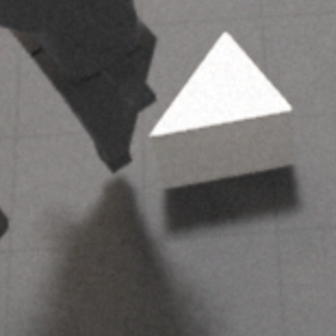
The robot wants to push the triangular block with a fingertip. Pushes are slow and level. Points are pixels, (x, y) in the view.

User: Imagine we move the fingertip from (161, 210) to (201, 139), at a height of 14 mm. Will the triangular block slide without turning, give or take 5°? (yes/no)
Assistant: no
